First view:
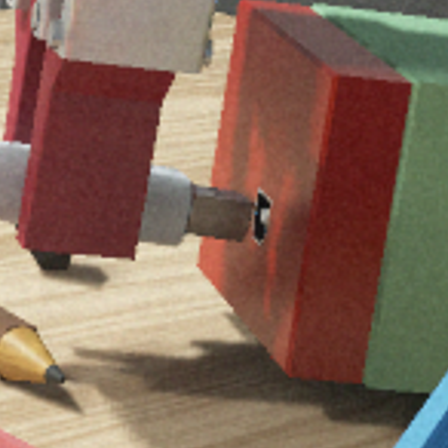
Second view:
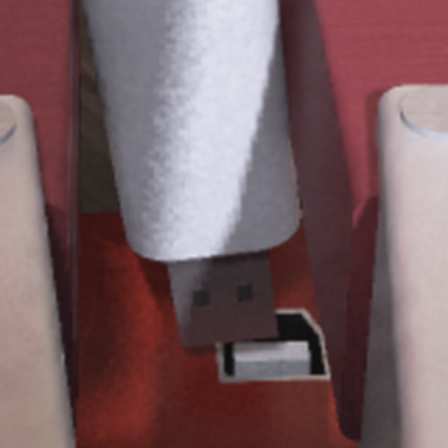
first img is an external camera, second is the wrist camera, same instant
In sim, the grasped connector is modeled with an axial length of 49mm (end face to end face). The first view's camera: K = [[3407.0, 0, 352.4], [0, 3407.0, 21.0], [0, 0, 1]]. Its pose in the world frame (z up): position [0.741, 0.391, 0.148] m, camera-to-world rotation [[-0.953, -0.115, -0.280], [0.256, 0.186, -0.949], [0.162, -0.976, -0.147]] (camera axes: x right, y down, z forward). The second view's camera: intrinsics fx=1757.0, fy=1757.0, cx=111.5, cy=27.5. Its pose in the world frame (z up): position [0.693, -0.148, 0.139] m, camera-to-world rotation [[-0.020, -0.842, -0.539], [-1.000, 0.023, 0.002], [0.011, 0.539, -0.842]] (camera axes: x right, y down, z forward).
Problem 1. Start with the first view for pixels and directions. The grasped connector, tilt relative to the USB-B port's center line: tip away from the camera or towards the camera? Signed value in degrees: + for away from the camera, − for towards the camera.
+8

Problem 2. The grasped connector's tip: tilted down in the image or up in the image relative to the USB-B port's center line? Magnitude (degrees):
3° down

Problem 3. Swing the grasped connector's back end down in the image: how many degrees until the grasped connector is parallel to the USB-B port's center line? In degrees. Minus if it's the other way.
+3

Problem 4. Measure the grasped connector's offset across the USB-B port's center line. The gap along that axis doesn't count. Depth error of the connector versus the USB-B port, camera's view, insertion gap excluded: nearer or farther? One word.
nearer
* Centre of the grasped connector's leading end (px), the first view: (242, 217)
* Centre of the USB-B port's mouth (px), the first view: (261, 218)
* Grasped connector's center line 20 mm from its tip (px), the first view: (133, 201)
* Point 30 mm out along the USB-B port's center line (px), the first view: (90, 200)
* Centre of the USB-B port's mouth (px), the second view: (271, 344)
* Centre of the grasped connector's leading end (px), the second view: (227, 311)
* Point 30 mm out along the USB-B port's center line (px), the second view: (282, 51)
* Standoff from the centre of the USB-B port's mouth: 4.3 mm
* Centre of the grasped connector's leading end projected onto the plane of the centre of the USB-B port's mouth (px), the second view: (226, 350)
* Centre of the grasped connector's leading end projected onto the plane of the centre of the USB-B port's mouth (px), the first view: (267, 220)
